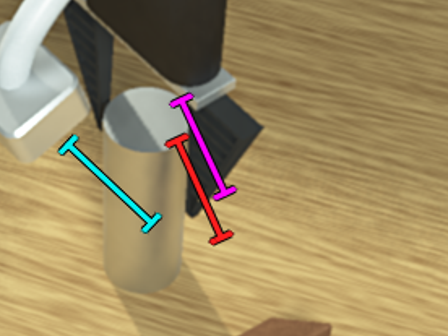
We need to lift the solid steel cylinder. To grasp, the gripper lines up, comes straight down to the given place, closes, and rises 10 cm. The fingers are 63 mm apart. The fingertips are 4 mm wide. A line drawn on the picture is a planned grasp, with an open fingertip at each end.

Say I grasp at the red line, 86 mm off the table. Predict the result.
A finger hits the solid steel cylinder on the way in.
